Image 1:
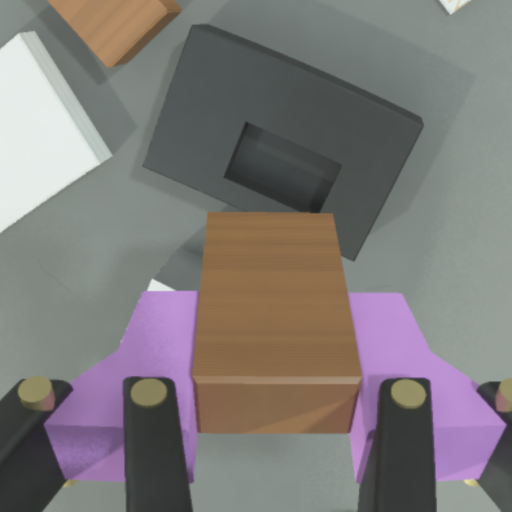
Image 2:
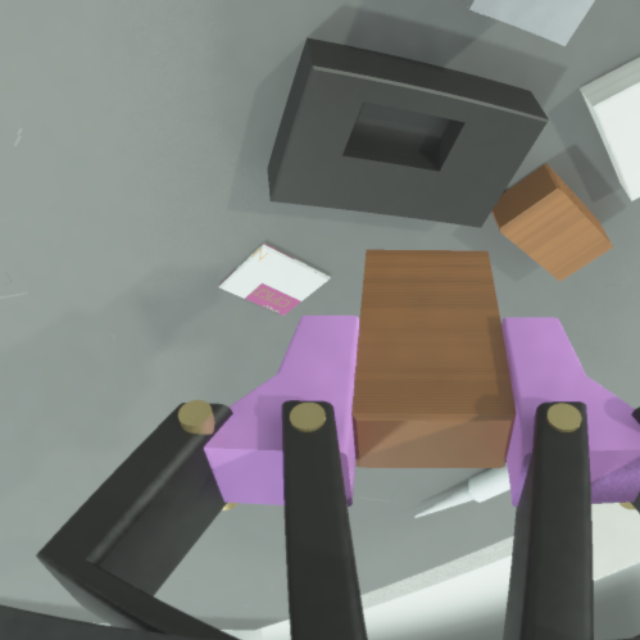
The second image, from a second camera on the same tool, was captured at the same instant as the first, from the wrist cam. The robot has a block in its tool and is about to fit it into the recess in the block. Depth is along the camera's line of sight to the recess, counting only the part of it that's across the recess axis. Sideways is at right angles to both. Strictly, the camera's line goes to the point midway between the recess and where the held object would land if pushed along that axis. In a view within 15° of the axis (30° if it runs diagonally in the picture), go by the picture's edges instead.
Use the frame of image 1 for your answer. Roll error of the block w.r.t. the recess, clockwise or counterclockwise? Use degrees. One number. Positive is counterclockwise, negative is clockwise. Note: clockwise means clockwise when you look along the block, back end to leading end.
20
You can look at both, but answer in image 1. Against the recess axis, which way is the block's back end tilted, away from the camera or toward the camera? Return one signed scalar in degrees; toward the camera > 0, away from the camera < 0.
-7
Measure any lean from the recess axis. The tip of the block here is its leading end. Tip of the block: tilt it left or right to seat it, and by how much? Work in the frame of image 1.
Right by 17°
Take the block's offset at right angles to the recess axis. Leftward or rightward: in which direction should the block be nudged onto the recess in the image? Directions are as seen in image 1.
Leftward
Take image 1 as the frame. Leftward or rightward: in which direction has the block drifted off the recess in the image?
Rightward
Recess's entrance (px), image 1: (281, 170)
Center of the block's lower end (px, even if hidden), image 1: (269, 238)
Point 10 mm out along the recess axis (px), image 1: (274, 181)
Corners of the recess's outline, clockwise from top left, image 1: (245, 121), (342, 164), (316, 219), (223, 177)
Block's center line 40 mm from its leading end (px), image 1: (275, 403)
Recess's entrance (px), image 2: (403, 138)
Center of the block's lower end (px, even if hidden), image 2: (426, 274)
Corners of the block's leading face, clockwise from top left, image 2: (370, 250), (483, 251), (479, 298), (371, 297)
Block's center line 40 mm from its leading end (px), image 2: (432, 439)
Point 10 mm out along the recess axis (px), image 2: (412, 164)
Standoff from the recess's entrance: 44 mm
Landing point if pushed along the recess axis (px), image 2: (383, 136)
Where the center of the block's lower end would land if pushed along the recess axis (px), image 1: (301, 177)
